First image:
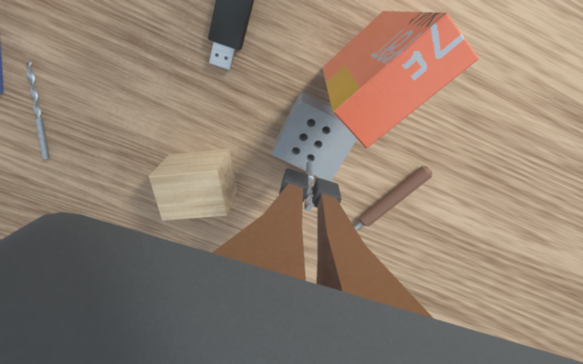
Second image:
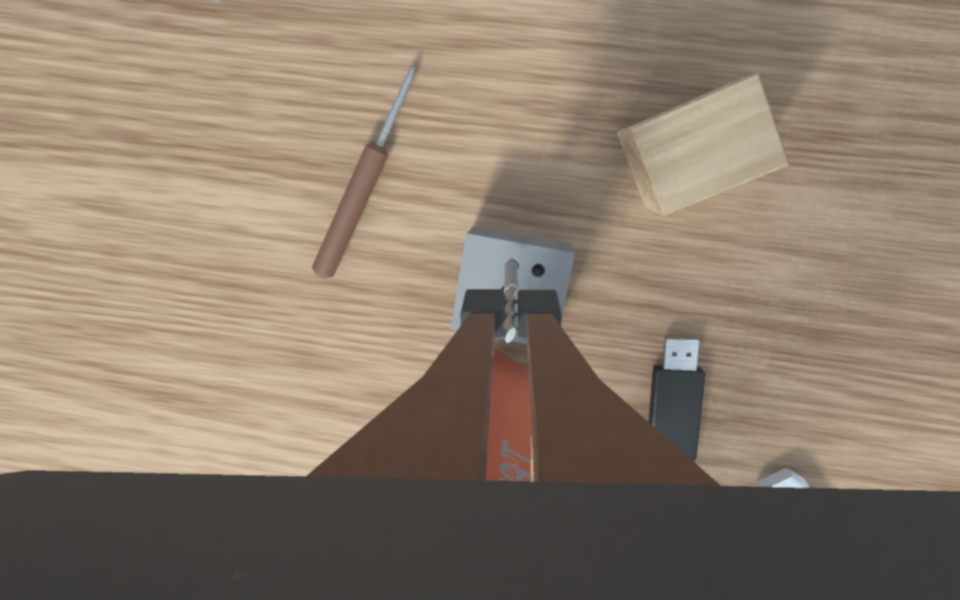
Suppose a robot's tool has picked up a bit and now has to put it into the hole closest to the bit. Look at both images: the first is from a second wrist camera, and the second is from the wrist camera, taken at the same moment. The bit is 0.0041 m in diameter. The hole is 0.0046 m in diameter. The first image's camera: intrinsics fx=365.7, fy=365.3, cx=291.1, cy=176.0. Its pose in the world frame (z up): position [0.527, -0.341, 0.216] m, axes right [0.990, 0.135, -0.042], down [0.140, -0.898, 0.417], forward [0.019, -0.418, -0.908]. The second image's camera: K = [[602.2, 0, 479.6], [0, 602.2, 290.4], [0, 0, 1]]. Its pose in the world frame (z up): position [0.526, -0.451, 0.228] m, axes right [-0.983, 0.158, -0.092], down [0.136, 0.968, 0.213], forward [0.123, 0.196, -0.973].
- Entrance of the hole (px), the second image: [511, 265]
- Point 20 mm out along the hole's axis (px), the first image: [310, 172]
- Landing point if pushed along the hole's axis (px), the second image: [511, 262]
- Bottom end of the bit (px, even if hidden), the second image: [511, 265]
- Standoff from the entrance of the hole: 6.2 mm

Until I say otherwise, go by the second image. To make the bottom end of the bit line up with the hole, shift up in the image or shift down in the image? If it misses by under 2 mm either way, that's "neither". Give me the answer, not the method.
neither
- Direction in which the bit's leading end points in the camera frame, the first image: [0.05, -0.31, 0.95]
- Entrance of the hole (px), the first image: [310, 158]

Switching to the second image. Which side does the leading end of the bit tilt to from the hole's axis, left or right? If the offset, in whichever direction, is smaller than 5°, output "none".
none

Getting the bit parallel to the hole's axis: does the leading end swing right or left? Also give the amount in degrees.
2.4° right
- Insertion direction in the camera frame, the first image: [0.04, -0.42, 0.91]
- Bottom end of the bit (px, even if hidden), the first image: [309, 164]
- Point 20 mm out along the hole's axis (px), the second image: [509, 276]
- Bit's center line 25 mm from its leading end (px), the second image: [511, 288]
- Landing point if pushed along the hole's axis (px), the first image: [309, 160]

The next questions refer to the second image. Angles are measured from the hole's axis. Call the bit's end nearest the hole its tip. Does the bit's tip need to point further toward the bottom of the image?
Yes

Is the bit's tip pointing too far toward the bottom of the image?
No
